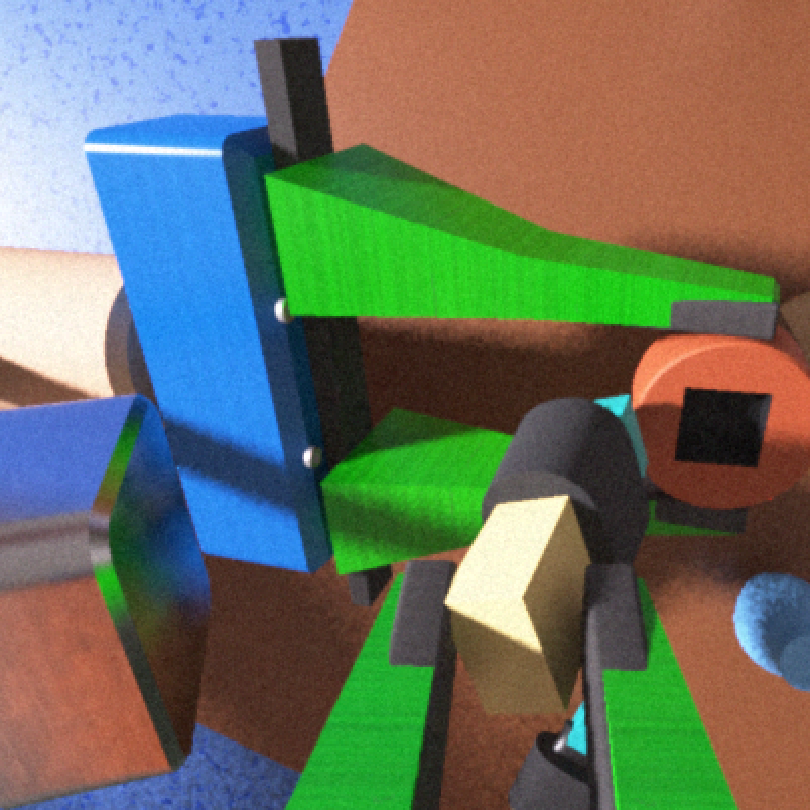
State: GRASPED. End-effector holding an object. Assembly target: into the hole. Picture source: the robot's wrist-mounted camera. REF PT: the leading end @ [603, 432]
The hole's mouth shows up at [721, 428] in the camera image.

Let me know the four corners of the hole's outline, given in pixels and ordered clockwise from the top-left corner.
[684, 386], [773, 393], [757, 468], [673, 461]
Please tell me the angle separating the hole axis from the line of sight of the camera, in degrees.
29.2°
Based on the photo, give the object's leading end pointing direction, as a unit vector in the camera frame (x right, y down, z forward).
[0.27, -0.49, 0.83]
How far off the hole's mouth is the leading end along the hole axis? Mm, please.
3.0 mm
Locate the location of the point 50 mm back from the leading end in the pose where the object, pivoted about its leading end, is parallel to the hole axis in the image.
[590, 616]
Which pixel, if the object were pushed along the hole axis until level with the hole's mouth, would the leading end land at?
[604, 425]
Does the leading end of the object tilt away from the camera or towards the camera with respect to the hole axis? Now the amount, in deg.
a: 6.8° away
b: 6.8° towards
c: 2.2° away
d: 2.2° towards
c
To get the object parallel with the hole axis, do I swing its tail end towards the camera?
No
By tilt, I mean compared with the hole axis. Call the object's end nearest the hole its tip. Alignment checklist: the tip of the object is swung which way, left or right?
right
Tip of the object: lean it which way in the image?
Left
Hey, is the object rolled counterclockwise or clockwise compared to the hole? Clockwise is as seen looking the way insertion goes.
Counterclockwise
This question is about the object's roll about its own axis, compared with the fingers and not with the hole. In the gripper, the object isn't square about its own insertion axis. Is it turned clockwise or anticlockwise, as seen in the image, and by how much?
anticlockwise, 19.9°
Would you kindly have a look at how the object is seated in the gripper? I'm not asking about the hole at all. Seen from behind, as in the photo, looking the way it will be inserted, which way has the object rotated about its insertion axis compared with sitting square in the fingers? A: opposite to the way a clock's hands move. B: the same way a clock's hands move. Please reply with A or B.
A
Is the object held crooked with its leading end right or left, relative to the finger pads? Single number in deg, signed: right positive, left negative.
16.0
